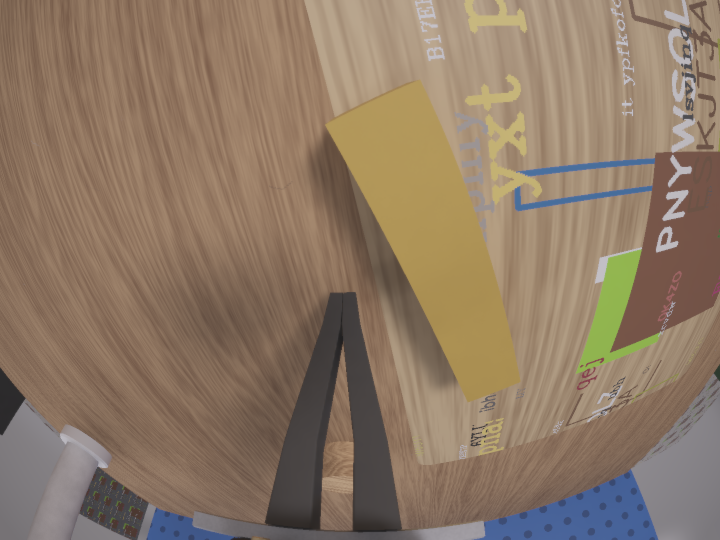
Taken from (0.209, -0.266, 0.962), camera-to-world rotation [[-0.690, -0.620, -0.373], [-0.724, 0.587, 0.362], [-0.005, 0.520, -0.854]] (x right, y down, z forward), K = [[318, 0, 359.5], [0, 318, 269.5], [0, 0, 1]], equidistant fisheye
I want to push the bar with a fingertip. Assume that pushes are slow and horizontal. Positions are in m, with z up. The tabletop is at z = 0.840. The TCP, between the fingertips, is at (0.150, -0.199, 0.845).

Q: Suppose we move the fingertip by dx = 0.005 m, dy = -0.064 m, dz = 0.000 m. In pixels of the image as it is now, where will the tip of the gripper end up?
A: (450, 205)

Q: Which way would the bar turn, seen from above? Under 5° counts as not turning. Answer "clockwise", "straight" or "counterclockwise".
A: clockwise

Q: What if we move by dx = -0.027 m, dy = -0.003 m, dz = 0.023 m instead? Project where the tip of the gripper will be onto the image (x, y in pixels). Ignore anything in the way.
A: (389, 365)

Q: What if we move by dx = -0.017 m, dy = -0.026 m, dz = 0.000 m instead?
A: (410, 292)
